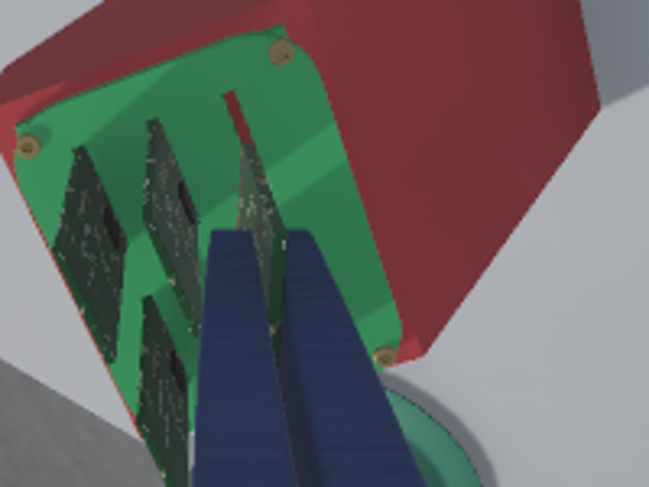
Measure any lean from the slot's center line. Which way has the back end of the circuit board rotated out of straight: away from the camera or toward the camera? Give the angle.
Toward the camera, 10°
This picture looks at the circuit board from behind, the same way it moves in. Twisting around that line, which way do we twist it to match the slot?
Counterclockwise.
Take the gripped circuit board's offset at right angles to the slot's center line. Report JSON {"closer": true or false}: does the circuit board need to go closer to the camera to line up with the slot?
{"closer": false}
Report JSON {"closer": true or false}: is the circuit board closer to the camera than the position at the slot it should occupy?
{"closer": true}
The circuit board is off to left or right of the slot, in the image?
Left
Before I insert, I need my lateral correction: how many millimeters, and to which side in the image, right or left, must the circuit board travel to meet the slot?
3 mm, right
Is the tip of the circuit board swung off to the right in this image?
No.
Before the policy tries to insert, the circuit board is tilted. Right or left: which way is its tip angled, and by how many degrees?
Left, 2 degrees
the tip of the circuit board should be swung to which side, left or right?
right
